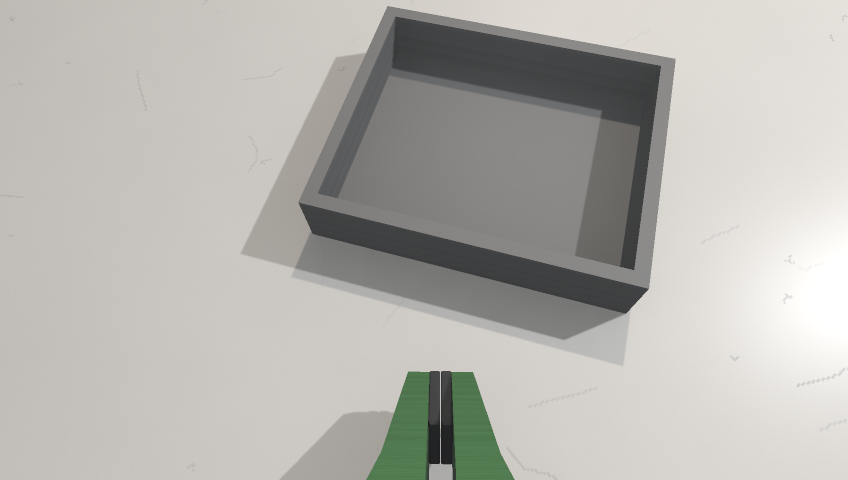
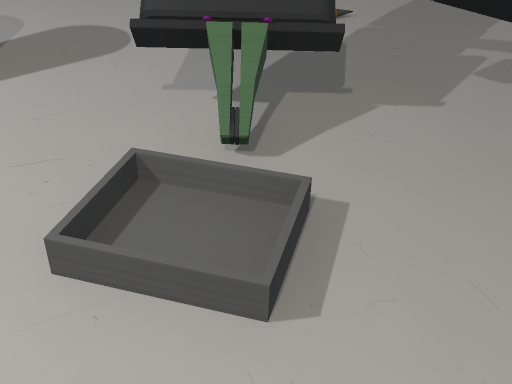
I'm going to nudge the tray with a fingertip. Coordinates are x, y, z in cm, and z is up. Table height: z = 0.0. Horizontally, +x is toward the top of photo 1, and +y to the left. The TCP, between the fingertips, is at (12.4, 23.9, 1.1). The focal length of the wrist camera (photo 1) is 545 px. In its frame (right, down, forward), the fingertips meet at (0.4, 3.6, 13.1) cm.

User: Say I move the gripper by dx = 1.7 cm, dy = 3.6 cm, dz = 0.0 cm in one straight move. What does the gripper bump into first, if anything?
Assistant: Nothing

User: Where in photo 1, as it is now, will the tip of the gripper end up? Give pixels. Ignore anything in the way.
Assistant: (297, 324)

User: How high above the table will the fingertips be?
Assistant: 1.1 cm
